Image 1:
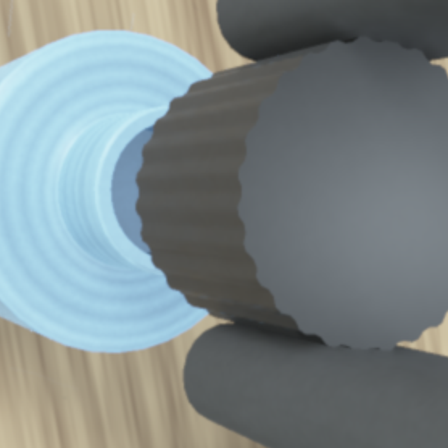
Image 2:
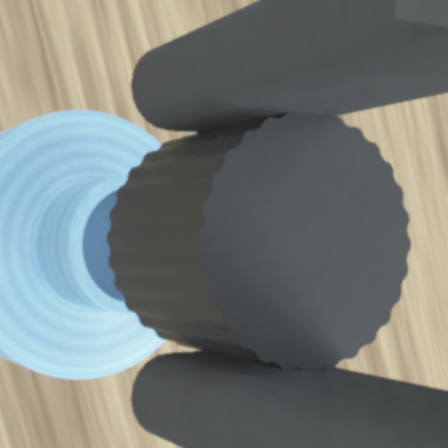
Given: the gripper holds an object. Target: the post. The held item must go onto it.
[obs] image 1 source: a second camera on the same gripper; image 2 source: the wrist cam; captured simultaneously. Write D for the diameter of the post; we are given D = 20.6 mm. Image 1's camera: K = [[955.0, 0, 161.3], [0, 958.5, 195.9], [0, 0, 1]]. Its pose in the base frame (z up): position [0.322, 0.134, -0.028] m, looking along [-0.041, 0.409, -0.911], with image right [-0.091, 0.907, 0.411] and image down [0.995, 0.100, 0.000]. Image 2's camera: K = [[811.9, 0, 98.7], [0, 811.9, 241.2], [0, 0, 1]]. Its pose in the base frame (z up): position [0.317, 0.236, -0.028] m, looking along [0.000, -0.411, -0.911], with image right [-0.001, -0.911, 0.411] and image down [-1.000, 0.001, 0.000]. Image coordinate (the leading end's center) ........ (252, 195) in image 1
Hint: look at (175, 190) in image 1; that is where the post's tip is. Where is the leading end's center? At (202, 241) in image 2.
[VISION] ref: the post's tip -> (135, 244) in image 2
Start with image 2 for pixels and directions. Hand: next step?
It's lined up and straight, so slide it straight on.
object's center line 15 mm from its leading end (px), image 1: (335, 194)
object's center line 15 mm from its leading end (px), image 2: (277, 241)
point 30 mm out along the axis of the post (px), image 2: (258, 245)
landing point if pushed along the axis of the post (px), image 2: (135, 241)
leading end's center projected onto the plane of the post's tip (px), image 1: (176, 195)
